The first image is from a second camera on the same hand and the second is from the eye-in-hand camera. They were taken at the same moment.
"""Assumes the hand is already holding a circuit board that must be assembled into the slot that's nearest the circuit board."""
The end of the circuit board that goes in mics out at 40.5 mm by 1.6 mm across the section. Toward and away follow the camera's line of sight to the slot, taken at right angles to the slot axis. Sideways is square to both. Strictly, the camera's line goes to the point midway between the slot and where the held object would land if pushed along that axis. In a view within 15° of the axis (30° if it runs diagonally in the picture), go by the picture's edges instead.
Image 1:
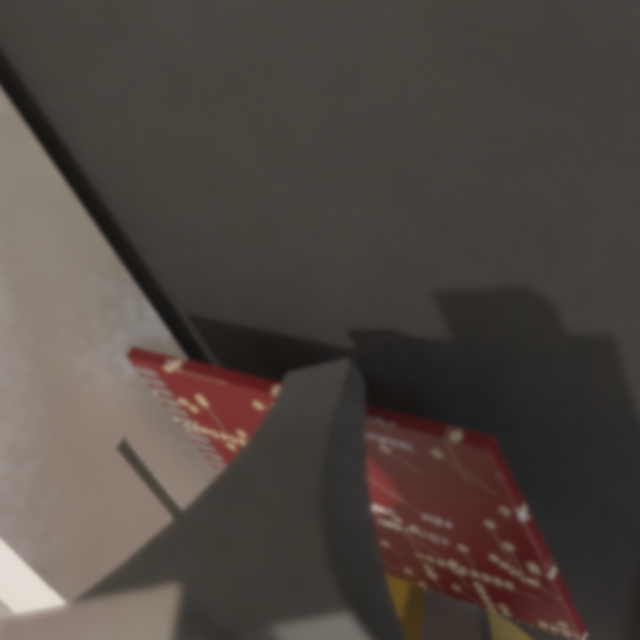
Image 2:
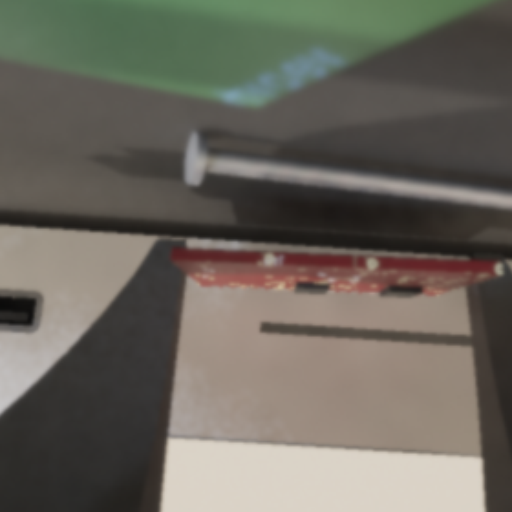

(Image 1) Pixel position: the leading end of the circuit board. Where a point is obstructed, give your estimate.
(202, 446)
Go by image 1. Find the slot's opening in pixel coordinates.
(191, 530)
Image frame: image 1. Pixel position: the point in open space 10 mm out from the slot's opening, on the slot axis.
(245, 550)
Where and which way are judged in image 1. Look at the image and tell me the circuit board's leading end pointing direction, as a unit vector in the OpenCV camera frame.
[-0.81, -0.13, 0.57]
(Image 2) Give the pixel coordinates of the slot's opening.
(376, 334)
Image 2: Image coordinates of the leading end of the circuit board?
(317, 287)
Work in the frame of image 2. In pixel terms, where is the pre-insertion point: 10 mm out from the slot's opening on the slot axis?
(382, 333)
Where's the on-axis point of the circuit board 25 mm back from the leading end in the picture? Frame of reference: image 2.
(325, 276)
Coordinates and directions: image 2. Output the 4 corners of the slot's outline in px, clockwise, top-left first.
(260, 321), (491, 336), (491, 348), (259, 332)
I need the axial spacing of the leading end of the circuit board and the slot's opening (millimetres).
2.9
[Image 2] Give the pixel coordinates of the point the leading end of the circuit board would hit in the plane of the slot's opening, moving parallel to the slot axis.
(316, 288)
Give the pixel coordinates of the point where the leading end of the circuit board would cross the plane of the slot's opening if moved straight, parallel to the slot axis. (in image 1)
(187, 441)
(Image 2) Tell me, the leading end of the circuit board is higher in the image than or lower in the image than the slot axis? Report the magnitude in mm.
8.0 mm higher
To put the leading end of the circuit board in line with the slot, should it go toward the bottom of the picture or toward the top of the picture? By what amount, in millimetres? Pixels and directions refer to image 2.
8.0 mm down
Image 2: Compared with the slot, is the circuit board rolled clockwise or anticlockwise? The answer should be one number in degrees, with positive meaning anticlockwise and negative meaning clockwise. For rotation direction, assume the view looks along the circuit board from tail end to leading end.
1
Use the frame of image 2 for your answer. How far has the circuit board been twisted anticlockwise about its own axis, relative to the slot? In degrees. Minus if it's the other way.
1
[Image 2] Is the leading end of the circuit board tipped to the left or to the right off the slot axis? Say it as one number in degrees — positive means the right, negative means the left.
0
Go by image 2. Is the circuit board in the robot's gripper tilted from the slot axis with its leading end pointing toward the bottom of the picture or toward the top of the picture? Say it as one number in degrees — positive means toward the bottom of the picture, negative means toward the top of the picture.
0
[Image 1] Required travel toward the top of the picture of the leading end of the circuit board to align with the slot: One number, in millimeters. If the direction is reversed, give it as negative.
-10.9
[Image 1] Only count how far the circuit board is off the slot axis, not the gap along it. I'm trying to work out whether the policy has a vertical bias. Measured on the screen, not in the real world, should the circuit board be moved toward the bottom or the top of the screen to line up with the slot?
Bottom
